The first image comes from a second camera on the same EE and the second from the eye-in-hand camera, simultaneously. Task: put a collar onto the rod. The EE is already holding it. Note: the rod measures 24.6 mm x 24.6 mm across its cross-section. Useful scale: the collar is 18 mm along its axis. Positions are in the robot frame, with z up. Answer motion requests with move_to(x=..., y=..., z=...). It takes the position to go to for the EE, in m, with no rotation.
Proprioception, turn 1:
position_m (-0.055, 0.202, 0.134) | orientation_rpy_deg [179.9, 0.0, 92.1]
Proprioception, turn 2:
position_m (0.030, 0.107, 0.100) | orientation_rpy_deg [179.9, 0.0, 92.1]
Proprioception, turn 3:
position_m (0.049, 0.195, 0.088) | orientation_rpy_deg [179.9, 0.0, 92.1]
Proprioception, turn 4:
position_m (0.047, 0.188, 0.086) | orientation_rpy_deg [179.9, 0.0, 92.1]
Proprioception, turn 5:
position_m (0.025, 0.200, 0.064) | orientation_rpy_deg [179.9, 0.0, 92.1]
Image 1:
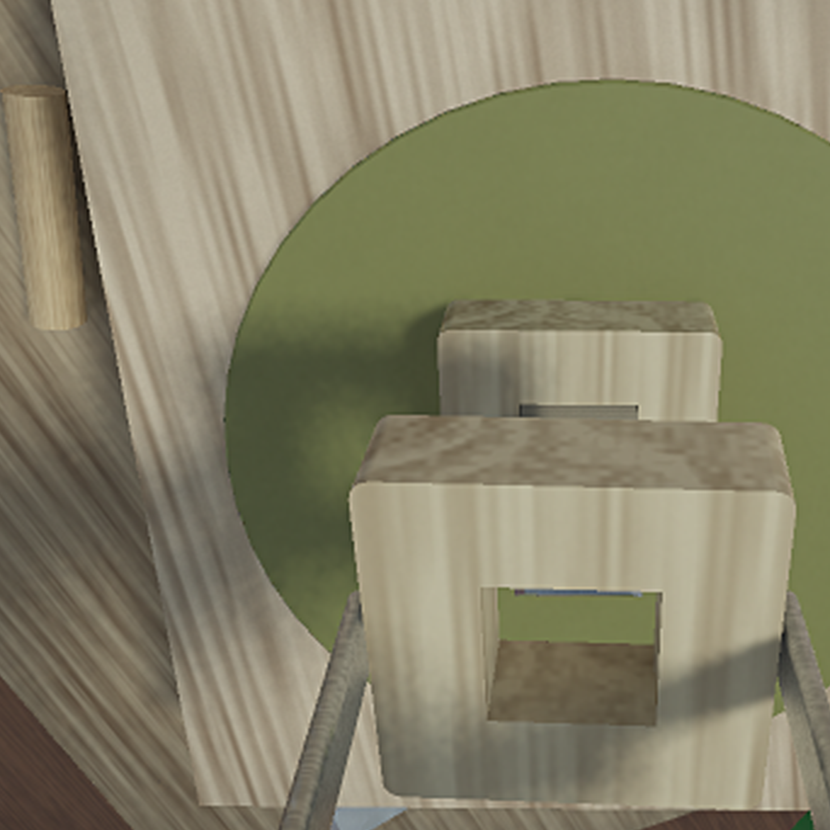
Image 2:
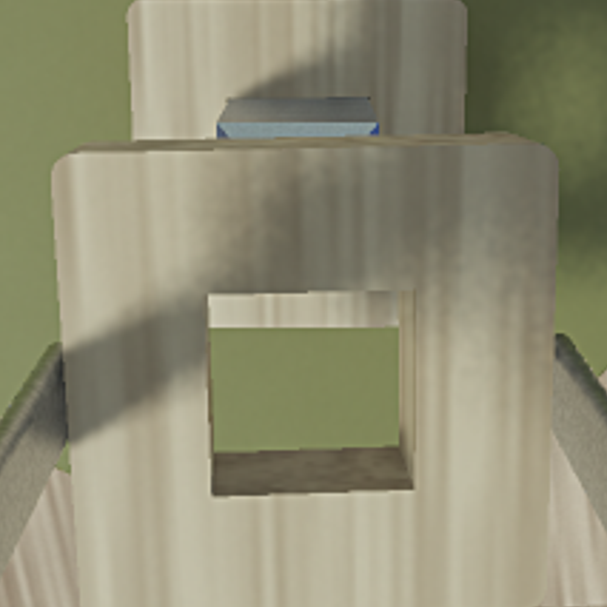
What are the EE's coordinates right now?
(0.025, 0.200, 0.064)
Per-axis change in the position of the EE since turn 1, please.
(0.080, -0.002, -0.070)
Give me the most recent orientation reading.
[179.9, 0.0, 92.1]
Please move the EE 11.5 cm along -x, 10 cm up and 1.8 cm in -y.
move_to(x=-0.090, y=0.182, z=0.164)
